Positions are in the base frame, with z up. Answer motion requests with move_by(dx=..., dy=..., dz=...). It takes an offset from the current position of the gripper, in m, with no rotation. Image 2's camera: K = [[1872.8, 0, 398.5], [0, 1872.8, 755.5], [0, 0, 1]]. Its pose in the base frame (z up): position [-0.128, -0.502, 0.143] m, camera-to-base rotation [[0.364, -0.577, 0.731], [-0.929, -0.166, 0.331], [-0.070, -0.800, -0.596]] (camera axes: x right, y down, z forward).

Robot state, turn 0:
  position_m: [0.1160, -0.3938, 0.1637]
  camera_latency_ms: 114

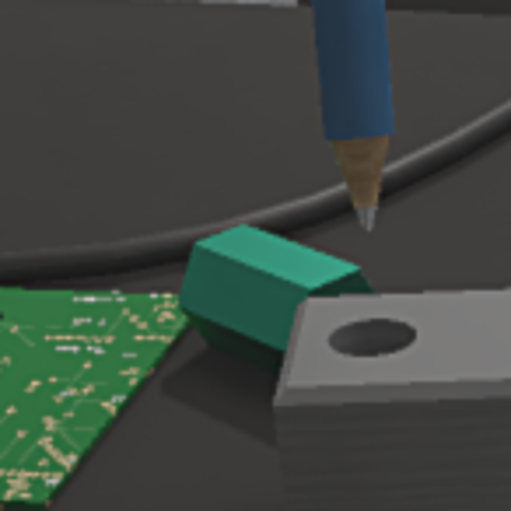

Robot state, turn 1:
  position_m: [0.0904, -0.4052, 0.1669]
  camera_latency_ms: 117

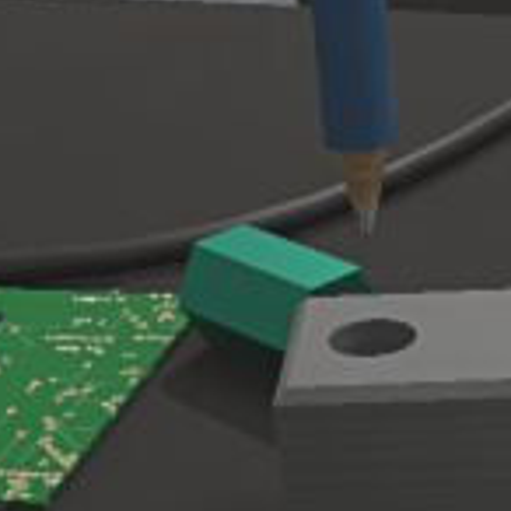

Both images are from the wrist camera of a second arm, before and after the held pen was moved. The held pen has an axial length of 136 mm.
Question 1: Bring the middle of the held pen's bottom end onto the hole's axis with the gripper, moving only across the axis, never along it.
move_by(dx=0.0044, dy=0.0026, dz=0.0000)
